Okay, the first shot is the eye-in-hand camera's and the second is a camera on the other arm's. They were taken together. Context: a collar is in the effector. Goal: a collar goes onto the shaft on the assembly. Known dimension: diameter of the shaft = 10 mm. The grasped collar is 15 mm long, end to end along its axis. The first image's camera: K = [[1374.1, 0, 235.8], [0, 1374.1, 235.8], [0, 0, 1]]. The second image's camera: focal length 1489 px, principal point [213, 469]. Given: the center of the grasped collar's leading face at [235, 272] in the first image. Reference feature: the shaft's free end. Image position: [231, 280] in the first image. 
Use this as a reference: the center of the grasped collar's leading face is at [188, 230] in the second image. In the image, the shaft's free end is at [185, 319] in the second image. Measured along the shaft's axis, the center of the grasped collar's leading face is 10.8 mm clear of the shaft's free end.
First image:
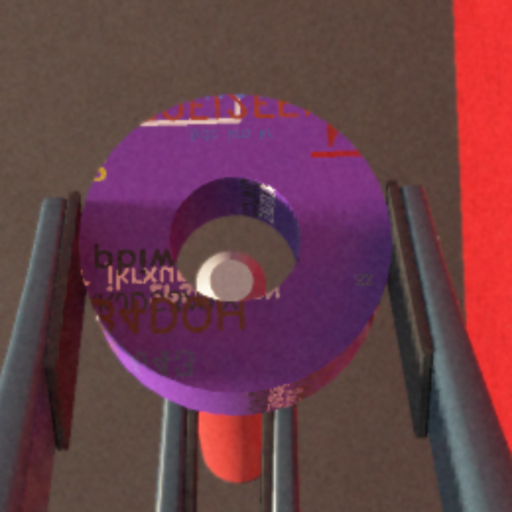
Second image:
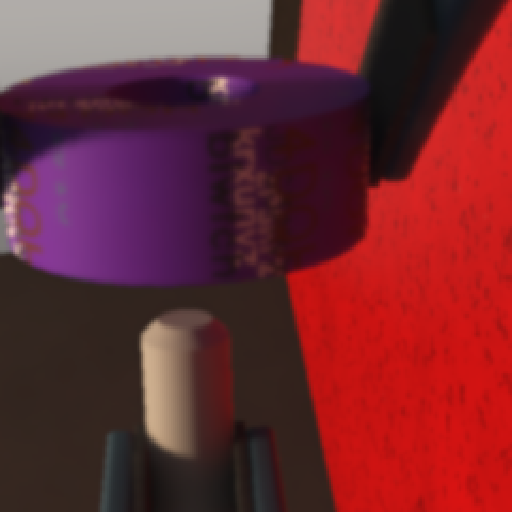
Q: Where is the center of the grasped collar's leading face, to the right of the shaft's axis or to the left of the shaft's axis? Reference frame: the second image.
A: right

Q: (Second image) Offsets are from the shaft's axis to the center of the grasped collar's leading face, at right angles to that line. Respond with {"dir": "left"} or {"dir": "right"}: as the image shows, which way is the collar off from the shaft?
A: {"dir": "right"}
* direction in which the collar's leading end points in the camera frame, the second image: [0.03, 0.90, 0.43]
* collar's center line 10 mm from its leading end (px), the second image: [184, 138]

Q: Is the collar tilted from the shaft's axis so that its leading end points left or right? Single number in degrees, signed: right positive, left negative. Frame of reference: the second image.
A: -0.1

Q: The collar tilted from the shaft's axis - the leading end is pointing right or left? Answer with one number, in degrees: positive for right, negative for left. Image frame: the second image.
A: -0.1

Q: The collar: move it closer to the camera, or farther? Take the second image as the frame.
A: Farther

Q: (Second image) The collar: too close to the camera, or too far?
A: Too close
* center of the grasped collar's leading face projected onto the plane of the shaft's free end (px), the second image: [192, 324]
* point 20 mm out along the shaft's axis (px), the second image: [176, 141]
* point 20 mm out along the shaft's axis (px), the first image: [229, 237]
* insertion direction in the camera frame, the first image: [0.01, 0.31, 0.95]
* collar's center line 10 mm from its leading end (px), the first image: [235, 250]
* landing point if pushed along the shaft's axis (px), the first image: [236, 294]
